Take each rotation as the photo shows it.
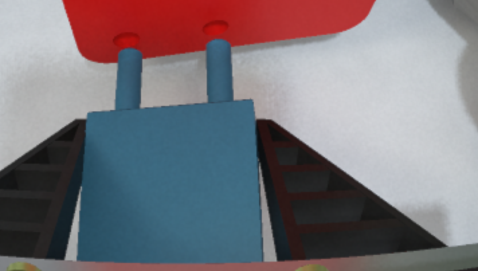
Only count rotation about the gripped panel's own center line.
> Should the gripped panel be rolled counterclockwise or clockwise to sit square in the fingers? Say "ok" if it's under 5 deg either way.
clockwise
